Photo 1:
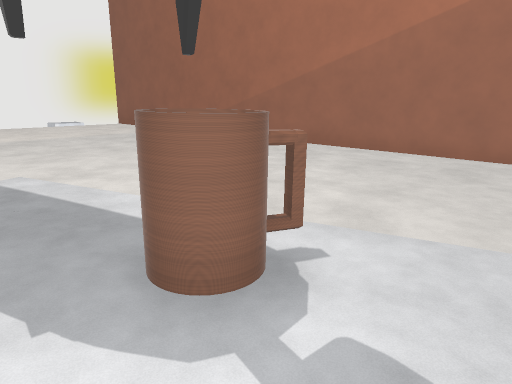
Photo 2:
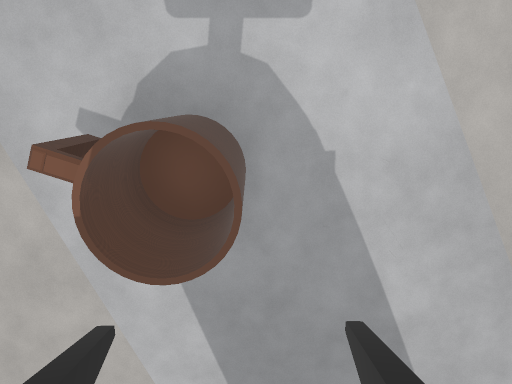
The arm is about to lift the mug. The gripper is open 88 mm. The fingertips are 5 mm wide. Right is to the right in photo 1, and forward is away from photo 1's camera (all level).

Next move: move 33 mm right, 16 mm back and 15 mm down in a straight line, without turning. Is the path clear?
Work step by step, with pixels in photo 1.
Path of the gripper's tip: [115, 47] to [167, 75]
Height above the table: 130 mm to 115 mm
Nothing is in the way.
Answer: Yes.
